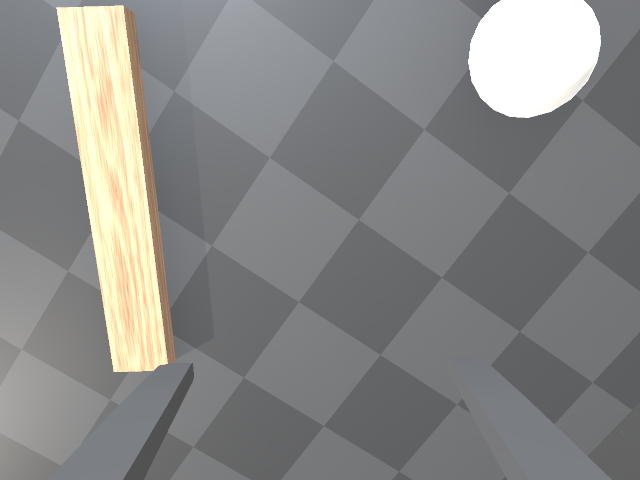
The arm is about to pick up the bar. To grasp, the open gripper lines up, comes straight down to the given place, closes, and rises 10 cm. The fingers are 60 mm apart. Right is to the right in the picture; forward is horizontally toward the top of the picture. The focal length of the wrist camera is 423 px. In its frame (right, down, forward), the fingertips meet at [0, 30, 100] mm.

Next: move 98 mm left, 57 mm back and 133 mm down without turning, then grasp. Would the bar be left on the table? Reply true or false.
false

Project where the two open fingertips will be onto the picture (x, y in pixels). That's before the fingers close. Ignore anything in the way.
[94, 338] and [199, 336]
